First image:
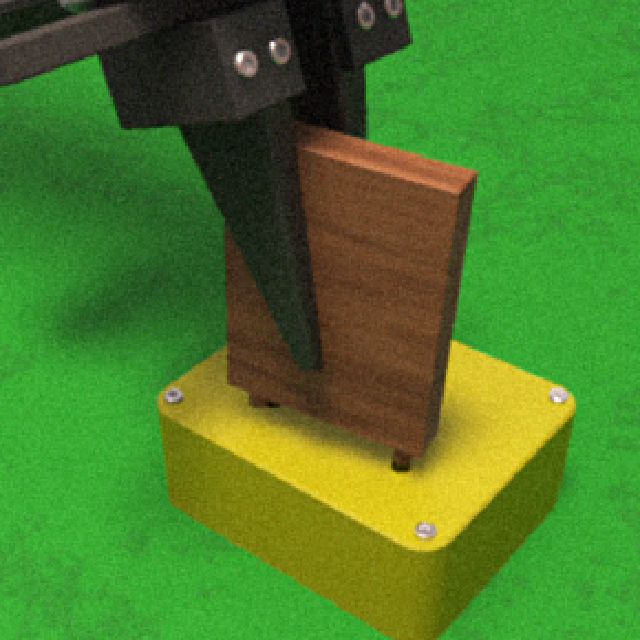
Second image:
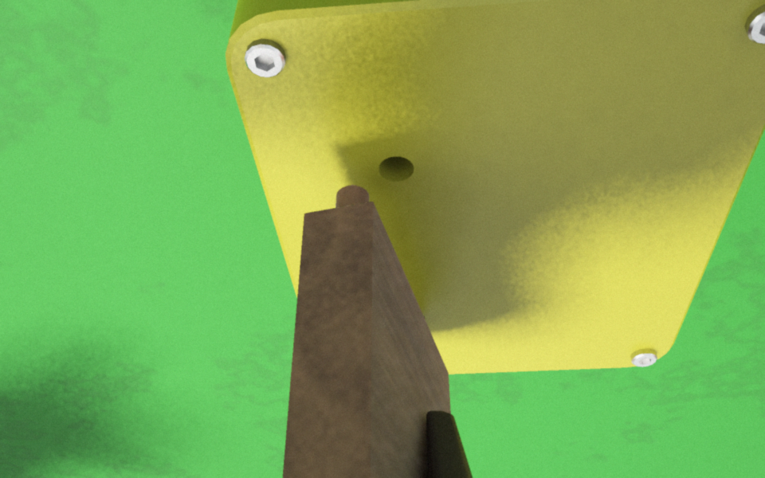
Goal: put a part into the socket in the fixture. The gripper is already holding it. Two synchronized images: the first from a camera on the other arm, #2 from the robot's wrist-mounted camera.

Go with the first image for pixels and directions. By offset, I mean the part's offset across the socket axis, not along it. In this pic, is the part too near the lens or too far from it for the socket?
Too near

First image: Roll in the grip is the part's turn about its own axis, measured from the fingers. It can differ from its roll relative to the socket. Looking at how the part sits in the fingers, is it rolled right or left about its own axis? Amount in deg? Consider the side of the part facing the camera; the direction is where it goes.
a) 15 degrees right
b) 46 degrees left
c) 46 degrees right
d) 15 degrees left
a

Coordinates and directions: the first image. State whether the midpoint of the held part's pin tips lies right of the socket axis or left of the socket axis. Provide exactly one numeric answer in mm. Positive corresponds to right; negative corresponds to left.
-1.5

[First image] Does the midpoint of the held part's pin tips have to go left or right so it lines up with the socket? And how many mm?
Right, 1.5 mm

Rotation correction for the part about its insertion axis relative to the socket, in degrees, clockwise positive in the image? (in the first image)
+10

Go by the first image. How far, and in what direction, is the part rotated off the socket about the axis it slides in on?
10 degrees counterclockwise

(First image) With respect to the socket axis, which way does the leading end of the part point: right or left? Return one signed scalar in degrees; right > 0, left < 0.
-2

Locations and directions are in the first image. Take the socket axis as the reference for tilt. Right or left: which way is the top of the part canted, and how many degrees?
Right, 2 degrees

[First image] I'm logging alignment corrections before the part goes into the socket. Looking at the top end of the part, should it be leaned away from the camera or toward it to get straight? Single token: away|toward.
away

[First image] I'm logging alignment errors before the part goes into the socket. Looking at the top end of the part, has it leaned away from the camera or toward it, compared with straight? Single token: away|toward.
toward

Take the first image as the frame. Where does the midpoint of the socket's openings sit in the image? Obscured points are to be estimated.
(334, 433)

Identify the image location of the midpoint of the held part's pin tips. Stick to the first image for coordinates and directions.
(328, 431)

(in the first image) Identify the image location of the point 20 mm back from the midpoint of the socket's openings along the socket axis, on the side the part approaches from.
(335, 366)

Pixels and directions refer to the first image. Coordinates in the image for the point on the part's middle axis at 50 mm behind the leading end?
(339, 252)

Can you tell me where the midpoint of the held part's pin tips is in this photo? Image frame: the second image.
(387, 267)

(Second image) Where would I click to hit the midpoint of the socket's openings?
(404, 253)

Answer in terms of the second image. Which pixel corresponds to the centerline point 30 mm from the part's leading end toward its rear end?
(388, 450)

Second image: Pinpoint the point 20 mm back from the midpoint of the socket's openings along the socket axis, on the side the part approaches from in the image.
(406, 361)

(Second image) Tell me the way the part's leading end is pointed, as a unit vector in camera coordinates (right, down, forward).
[0.00, -0.80, 0.59]

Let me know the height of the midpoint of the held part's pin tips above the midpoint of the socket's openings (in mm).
2.6 mm

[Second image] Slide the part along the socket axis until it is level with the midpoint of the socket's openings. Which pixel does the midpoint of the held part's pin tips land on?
(387, 255)

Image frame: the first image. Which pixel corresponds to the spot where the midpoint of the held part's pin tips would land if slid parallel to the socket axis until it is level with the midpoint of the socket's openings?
(328, 439)
